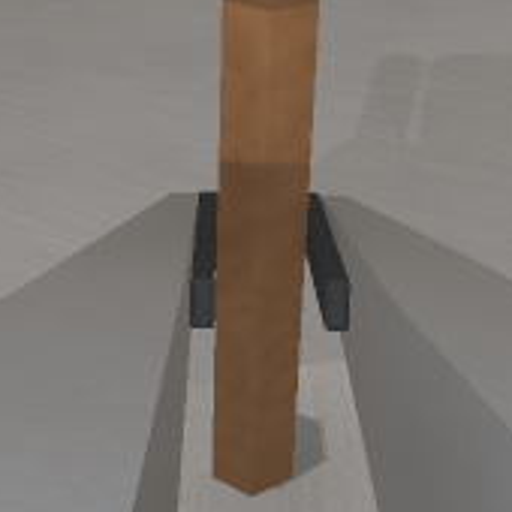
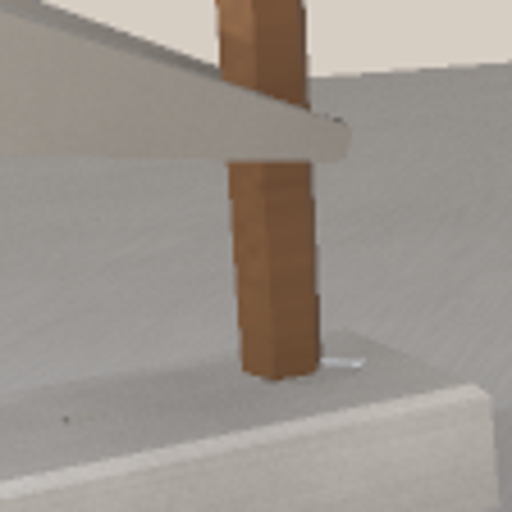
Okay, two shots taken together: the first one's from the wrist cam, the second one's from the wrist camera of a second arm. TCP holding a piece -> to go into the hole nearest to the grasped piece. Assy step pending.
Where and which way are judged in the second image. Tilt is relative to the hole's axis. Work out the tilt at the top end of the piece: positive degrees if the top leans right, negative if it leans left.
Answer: +3°
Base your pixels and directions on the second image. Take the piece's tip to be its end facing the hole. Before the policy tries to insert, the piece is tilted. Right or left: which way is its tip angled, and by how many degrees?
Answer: Left, 3 degrees
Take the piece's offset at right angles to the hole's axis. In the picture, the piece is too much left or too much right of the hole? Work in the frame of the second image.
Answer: Too much left
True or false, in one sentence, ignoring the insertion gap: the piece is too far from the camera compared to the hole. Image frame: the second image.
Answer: True, it is too far from the camera.
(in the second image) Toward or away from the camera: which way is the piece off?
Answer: Away from the camera
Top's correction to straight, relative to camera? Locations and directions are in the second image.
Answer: 9° away from the camera.
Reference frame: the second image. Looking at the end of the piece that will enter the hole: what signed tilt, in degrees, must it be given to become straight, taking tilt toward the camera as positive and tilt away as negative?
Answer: 9°
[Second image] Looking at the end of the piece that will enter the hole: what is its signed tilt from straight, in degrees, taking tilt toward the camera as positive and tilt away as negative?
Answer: -9°
